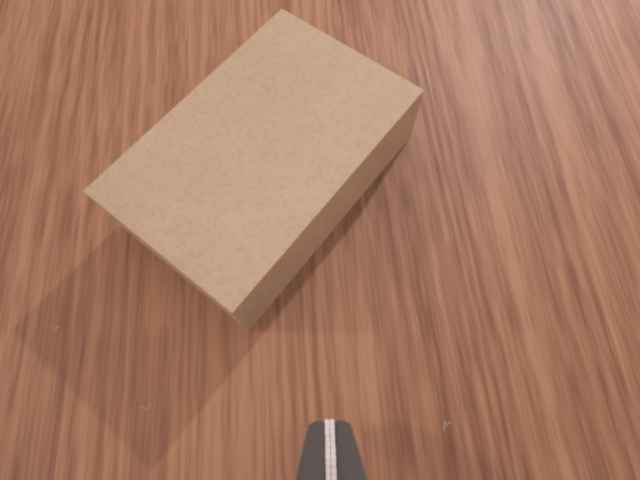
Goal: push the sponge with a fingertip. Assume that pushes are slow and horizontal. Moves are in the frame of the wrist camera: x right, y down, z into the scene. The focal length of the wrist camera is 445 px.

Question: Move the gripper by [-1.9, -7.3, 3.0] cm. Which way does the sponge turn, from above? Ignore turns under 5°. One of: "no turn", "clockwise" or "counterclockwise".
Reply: clockwise

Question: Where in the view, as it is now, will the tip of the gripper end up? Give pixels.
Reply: [272, 180]

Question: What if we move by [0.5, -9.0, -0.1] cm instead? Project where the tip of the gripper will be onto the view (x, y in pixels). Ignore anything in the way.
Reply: [347, 104]
